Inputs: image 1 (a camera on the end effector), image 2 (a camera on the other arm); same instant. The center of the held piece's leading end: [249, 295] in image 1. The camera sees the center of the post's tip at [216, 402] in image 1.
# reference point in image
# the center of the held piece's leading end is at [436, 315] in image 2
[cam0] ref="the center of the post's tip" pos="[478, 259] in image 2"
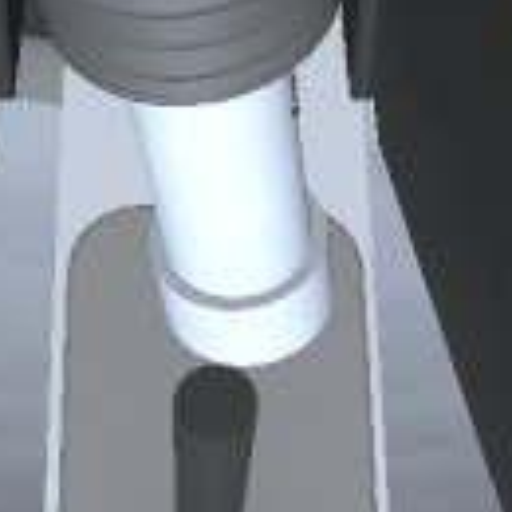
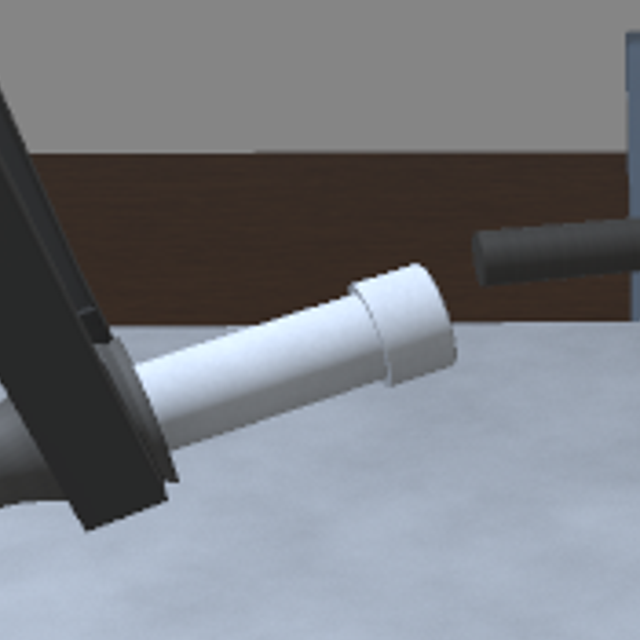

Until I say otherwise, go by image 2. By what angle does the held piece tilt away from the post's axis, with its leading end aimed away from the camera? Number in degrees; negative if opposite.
+4
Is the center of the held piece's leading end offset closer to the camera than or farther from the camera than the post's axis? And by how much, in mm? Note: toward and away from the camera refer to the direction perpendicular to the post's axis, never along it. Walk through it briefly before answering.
Image 2: leading end at [436, 315], post at [478, 259]
Image 1: leading end at [249, 295], post at [216, 402]
Let g be the gap along the axis, d the offset away from image 2's camera, and s the offset downward in image 2
s ≈ 6.9 mm
In image 2 it looks 7.0 mm out along the axis: 0.98 g + 0.2 d = 7.0
In image 1 it looks 2.3 mm across the axis (right is positive): 0.93 d - 0.38 s = 2.3
Solving: g = 6.1 mm, d = 5.3 mm
Final answer: 5.3 mm farther
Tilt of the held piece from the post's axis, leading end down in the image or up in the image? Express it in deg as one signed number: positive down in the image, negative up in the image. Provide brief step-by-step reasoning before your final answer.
Leading end at [436, 315]
50 mm back along its center line: [91, 429]
If it were straight, that would be at [67, 352]
The difference has a component of 78.2 px down in the image
At about 7.71 px/mm, that's 78.2 / 7.71 = 10.1 mm
Its rear end leans asin(10.1 / 50) = 12° that way, so its leading end points up in the image
Final answer: -12
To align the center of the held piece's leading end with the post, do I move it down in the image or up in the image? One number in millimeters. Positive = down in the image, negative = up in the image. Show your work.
Leading end at [436, 315], post at [478, 259]
Gap along the axis ≈ 6.1 mm
Pushed straight on, it lands at [478, 310]
Its miss has a component of 50.9 px down in the image
Scale that way ≈ 7.33 px/mm
Offset = 50.9 / 7.33 = 6.9 mm
Final answer: -6.9
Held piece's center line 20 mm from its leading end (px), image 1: [225, 169]
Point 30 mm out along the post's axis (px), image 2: [260, 279]
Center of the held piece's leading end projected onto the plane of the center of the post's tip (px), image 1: [246, 318]
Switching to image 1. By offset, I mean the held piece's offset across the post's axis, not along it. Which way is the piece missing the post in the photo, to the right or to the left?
It's missing it to the right.
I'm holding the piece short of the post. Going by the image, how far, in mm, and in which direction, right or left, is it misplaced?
2.1 mm, right
